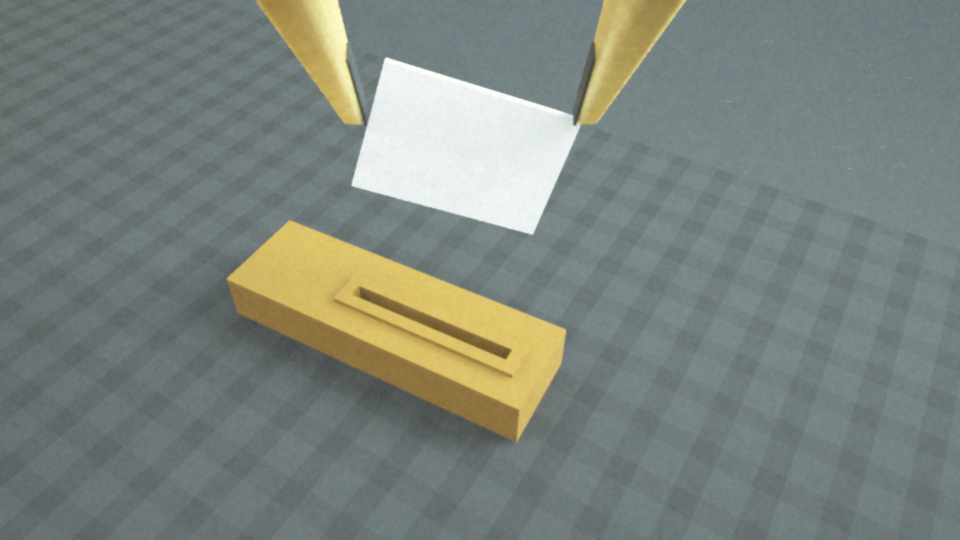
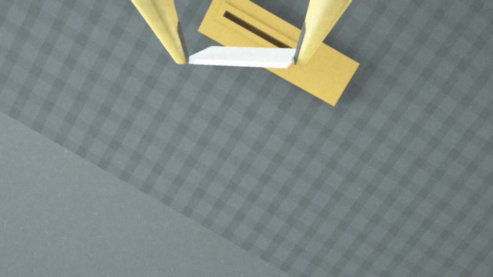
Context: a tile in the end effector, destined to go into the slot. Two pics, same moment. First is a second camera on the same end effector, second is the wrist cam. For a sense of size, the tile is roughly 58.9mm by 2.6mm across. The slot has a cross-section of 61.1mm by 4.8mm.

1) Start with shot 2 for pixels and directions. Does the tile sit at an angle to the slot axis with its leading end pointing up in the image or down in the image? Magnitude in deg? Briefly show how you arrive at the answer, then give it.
Leading end at (254, 49)
30 mm back along its center line: (239, 59)
If it were straight, that would be at (256, 49)
The difference has a component of 9.8 px down in the image
At about 1.81 px/mm, that's 9.8 / 1.81 = 5.4 mm
Its back end leans asin(5.4 / 30) = 10° that way, so its leading end points up in the image
=> Up, 10°

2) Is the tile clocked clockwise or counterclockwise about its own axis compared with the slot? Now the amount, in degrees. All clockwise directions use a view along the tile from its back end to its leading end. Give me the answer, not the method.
Counterclockwise, 28°

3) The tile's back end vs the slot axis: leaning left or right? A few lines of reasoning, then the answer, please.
Leading end at (254, 49)
30 mm back along its center line: (239, 59)
If it were straight, that would be at (256, 49)
The difference has a component of 16.6 px left
At about 1.77 px/mm, that's 16.6 / 1.77 = 9.4 mm
Its back end leans asin(9.4 / 30) = 18° that way, so its leading end points right
=> Left

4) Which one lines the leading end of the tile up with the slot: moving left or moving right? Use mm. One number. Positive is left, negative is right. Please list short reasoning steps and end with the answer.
Leading end at (254, 49), slot at (260, 33)
Gap along the axis ≈ 40.4 mm
Pushed straight in, it lands at (252, 49)
Its miss has a component of 8.1 px left
Scale that way ≈ 1.35 px/mm
Offset = 8.1 / 1.35 = 6.0 mm
=> -6.0

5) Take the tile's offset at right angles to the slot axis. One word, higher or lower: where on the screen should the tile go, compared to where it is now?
higher

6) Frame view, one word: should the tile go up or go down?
up
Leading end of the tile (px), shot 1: (444, 209)
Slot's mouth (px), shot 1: (429, 321)
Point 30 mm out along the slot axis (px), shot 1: (425, 258)
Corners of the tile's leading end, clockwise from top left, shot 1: (352, 182), (531, 230), (532, 234), (351, 186)
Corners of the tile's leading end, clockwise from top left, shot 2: (211, 46), (300, 48), (300, 53), (212, 50)
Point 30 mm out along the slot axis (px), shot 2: (263, 31)
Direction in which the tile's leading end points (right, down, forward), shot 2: [0.31, -0.39, 0.87]
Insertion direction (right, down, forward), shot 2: [0.00, -0.23, 0.97]
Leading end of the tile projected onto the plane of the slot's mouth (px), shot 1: (447, 296)
